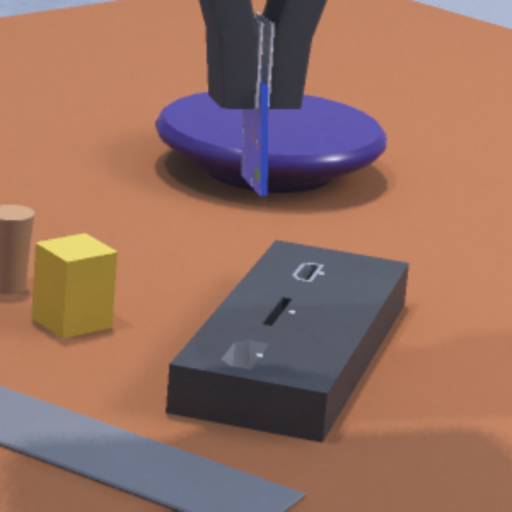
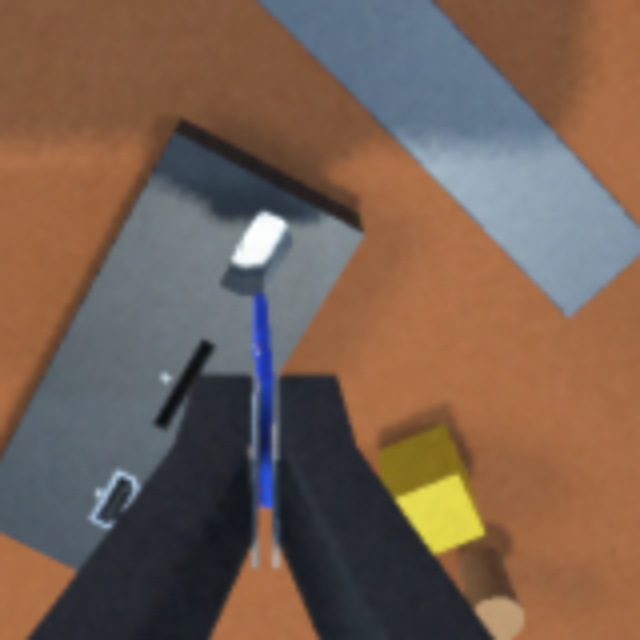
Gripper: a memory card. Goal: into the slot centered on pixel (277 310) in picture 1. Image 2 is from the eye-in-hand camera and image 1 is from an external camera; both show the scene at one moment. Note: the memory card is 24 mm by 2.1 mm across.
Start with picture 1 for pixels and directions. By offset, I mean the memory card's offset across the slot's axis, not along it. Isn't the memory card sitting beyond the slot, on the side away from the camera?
No

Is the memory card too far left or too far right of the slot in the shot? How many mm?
Left, 10.4 mm

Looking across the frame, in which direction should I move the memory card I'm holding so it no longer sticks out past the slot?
To the right.

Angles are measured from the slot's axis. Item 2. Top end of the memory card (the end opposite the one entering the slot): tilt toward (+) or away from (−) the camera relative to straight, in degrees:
-4°

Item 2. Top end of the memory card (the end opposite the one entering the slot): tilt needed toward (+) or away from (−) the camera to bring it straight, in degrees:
4°

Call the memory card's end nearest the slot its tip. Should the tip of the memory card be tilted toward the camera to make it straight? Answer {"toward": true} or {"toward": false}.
{"toward": false}

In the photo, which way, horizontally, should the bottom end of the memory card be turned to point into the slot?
Left

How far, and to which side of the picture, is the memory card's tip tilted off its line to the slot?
4° to the right

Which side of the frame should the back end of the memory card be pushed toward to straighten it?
Right
